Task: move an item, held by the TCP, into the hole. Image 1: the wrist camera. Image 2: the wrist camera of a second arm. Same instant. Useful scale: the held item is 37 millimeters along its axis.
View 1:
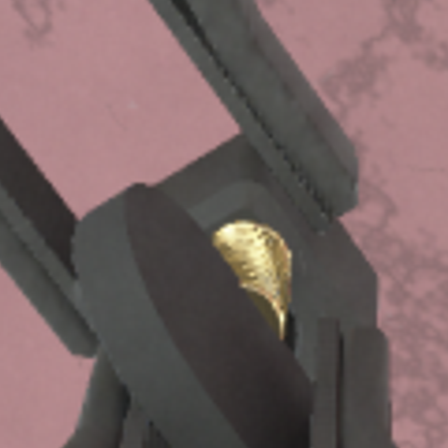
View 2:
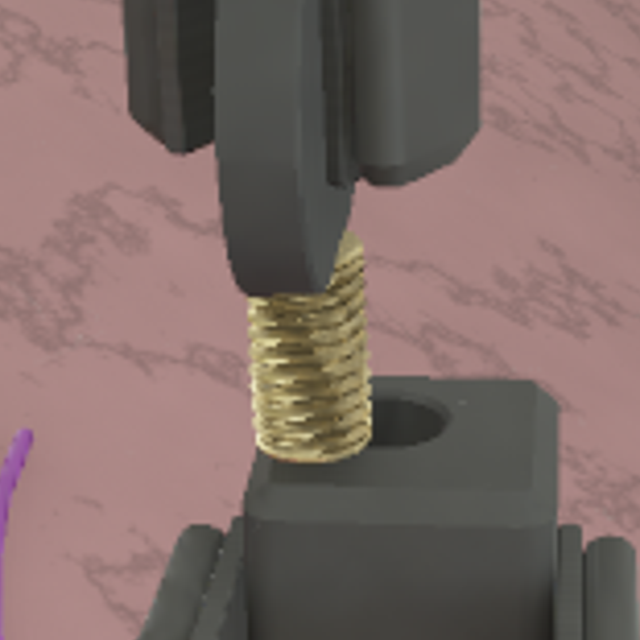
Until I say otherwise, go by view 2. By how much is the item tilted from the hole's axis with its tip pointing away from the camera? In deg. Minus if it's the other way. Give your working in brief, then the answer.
If it were straight, the item would be seen about 64° from end-on
It's seen about 65° from end-on
Its back end leans 65 - 64 = 1° further from the camera, so its tip points nearer to the camera
Answer: -1

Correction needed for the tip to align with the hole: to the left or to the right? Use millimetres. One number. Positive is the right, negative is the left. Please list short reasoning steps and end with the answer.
Tip at (313, 440), hole at (383, 418)
Gap along the axis ≈ 1.3 mm
Pushed straight in, it lands at (314, 457)
Its miss has a component of 69.5 px to the left
Scale that way ≈ 14.64 px/mm
Offset = 69.5 / 14.64 = 4.7 mm
Answer: 4.7

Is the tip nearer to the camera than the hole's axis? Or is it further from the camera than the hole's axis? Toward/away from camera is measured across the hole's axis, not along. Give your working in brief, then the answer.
View 2: tip at (313, 440), hole at (383, 418)
View 1: tip at (246, 262), hole at (248, 336)
Let g be the gap along the axis, d the offset away from view 2's camera, and s the offset to the right in view 2
s ≈ -4.7 mm
In view 2 it looks -1.4 mm out along the axis: 0.9 g + 0.43 d + 0.01 s = -1.4
In view 1 it looks -1.5 mm across the axis (right is positive): 0.77 d - 0.64 s = -1.5
Solving: g = 1.3 mm, d = -5.9 mm
Answer: Nearer
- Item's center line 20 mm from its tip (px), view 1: (232, 359)
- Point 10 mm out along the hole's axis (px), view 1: (239, 385)
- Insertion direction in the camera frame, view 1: [0.04, -0.38, 0.92]
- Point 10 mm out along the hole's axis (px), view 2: (381, 284)
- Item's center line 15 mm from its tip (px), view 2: (302, 229)
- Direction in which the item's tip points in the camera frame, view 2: [0.01, 0.89, 0.45]
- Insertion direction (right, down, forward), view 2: [-0.02, 0.89, 0.46]
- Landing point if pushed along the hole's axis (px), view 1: (247, 256)
